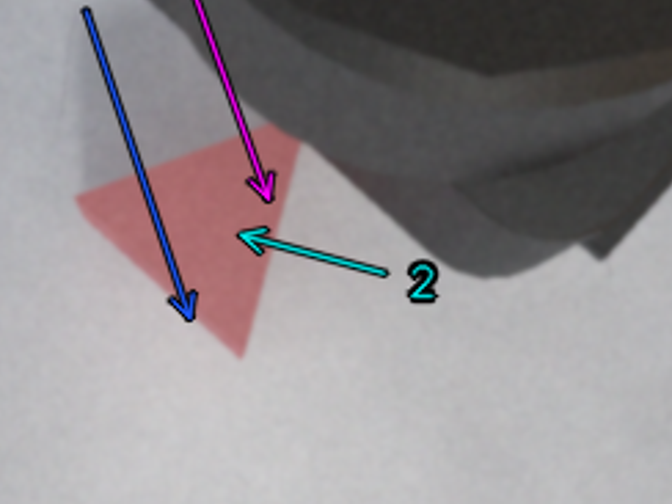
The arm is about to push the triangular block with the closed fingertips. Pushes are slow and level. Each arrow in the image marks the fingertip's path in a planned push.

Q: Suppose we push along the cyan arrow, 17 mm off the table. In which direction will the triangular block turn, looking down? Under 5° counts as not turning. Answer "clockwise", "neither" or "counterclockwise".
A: neither
